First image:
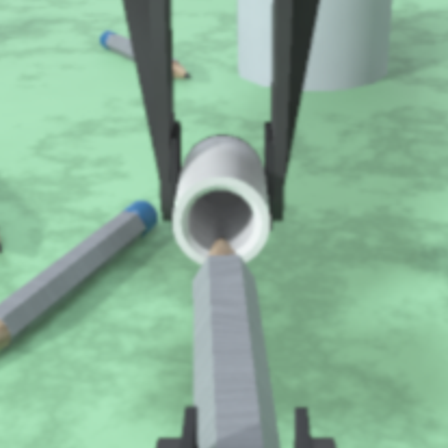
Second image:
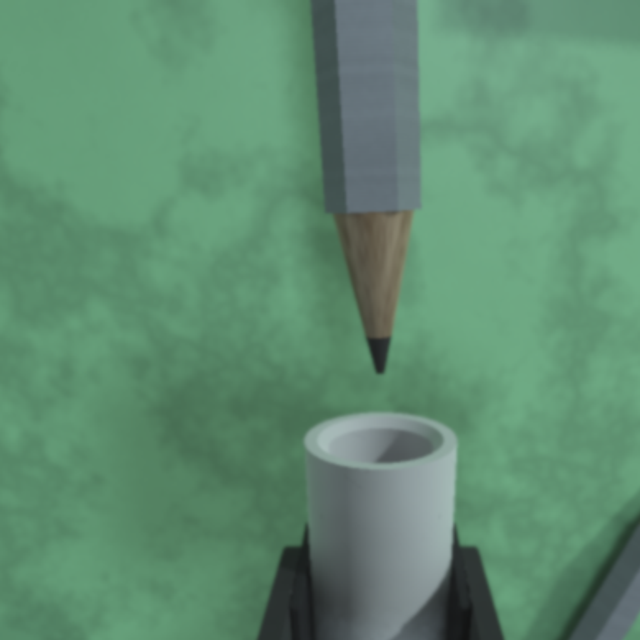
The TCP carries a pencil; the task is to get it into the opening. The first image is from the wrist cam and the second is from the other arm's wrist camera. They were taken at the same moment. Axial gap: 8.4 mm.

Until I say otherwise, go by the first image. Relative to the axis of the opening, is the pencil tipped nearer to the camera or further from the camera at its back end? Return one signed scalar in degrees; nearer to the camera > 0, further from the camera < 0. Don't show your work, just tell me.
-2
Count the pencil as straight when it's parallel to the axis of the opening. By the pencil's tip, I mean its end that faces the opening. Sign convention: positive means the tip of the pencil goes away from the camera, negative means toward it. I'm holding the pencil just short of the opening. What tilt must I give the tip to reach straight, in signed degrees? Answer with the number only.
2
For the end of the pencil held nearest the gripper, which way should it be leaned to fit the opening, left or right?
left
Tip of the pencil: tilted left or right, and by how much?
Left by 3°
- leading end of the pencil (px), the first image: [221, 237]
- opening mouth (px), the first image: [221, 223]
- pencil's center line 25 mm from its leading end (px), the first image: [225, 298]
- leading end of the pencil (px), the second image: [380, 373]
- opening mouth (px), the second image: [380, 438]
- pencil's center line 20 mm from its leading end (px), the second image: [372, 190]
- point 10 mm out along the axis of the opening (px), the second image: [380, 359]
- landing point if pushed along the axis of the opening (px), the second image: [380, 438]
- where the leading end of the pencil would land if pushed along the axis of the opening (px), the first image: [221, 222]
